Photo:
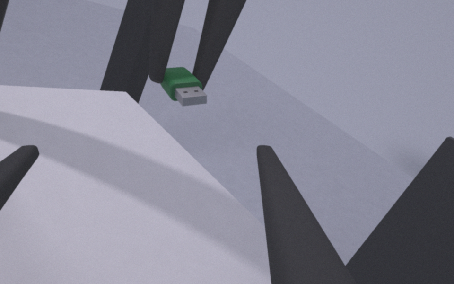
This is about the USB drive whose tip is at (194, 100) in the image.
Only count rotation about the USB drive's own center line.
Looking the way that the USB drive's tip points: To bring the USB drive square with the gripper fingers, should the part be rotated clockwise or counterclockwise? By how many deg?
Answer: 26° counterclockwise
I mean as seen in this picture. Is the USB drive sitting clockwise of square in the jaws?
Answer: No
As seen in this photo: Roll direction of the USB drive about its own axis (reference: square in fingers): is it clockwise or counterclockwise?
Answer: Counterclockwise
